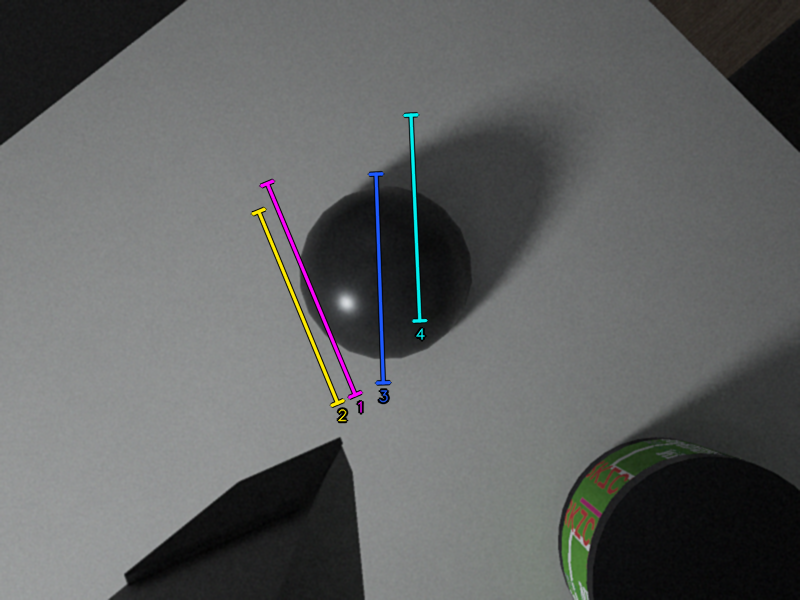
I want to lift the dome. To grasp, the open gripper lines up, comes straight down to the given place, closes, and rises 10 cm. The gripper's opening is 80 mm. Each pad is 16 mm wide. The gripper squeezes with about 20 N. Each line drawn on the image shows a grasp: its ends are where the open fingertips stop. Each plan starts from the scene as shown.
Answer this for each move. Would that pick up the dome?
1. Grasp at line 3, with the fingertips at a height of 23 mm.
No.
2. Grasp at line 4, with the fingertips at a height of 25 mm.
No.
